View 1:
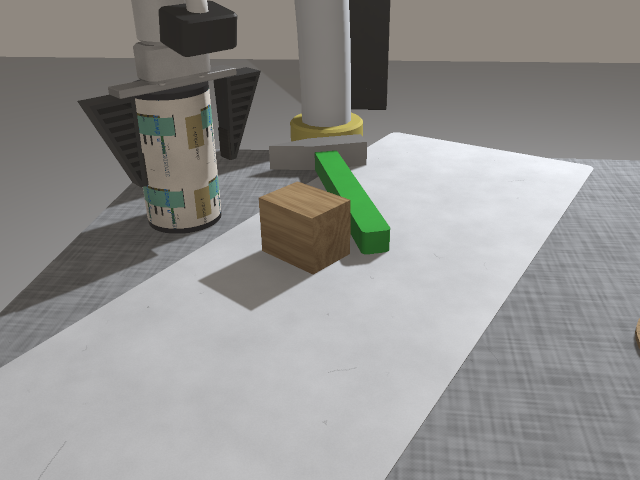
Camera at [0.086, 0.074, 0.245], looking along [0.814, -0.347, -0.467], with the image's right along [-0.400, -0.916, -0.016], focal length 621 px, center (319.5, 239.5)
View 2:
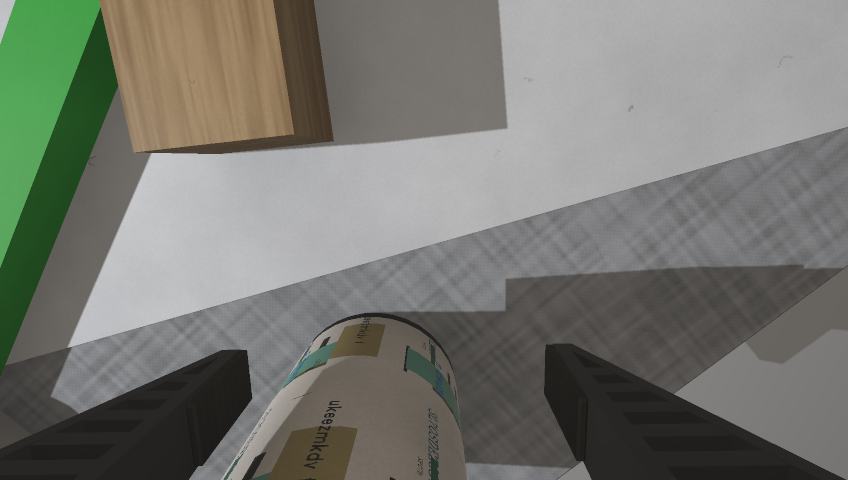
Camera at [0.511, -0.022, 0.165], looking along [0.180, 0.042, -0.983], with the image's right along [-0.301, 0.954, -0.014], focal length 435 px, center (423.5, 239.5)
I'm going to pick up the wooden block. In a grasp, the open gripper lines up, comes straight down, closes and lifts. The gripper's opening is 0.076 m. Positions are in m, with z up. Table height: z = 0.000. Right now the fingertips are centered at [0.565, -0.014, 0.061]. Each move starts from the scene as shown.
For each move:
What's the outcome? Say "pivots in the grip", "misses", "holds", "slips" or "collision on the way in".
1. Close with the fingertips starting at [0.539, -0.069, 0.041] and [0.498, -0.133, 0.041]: slips
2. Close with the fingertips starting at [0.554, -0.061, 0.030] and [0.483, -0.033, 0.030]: misses
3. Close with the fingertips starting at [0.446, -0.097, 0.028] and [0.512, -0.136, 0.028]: slips
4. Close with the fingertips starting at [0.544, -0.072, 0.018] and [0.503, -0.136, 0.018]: collision on the way in
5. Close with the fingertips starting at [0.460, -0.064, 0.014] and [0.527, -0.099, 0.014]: collision on the way in
